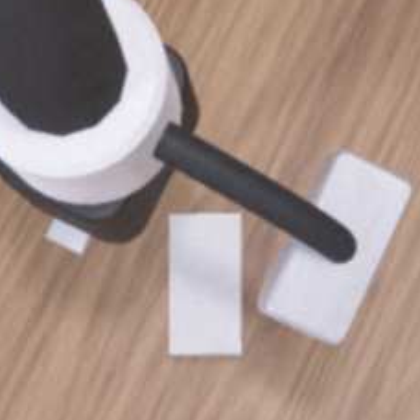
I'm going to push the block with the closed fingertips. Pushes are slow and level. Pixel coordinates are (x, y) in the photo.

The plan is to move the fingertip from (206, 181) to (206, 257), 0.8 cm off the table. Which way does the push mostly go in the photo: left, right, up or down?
down

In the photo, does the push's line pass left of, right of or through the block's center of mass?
Through it

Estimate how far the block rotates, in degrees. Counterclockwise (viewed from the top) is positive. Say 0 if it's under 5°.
0
